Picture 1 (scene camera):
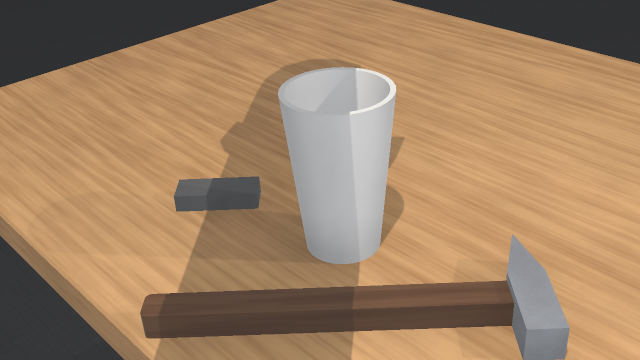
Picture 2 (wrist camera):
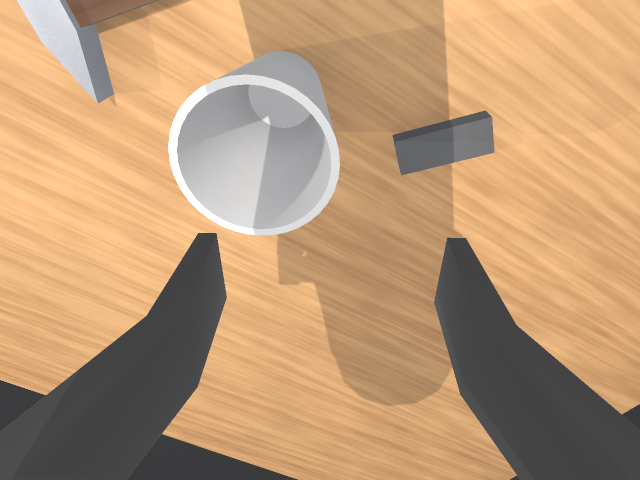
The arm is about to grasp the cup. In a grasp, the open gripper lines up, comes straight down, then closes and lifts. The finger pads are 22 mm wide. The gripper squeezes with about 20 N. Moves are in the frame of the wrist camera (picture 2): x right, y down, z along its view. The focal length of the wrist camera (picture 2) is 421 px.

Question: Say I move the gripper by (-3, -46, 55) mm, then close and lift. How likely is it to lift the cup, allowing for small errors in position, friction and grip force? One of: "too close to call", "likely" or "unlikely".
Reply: too close to call

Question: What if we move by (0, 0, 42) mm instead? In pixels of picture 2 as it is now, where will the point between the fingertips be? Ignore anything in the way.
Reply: (327, 261)

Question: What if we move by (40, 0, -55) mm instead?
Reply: (635, 297)

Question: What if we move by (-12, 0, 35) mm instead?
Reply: (294, 262)

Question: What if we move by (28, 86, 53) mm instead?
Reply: (397, 479)

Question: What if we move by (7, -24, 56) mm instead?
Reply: (345, 199)

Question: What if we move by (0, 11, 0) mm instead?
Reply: (330, 312)

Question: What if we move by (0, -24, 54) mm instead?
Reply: (327, 200)

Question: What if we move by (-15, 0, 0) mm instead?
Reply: (272, 269)
